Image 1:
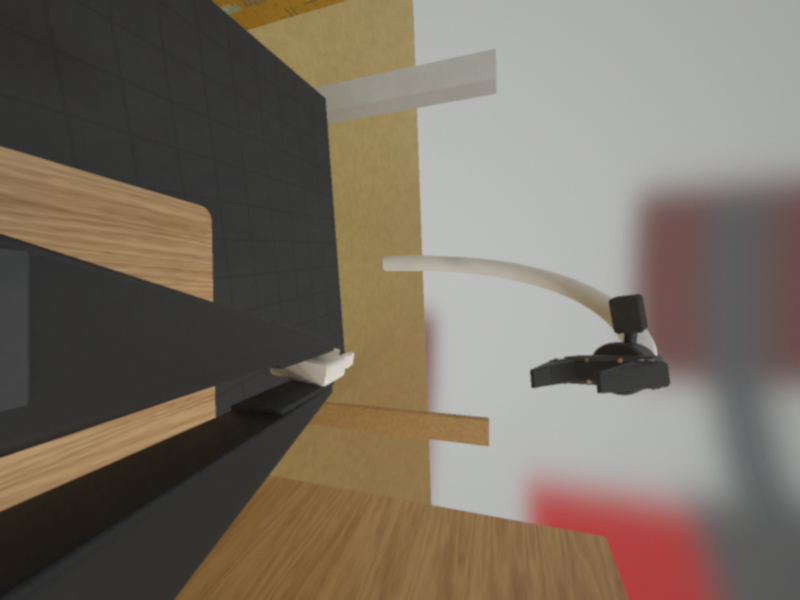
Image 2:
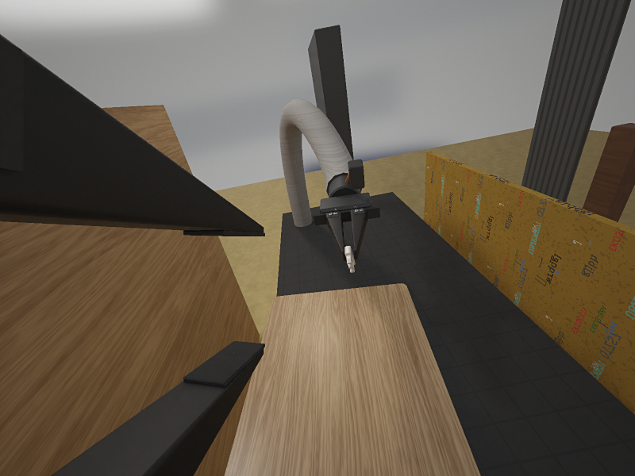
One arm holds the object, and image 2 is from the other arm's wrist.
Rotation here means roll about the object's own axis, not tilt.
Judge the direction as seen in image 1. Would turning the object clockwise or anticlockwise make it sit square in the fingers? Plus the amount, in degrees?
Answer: 10° anticlockwise
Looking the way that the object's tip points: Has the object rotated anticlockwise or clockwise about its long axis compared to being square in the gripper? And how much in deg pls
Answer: 10° clockwise
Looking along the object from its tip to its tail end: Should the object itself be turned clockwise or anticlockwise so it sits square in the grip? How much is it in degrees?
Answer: 10° clockwise
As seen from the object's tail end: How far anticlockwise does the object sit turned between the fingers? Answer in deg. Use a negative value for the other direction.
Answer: -10
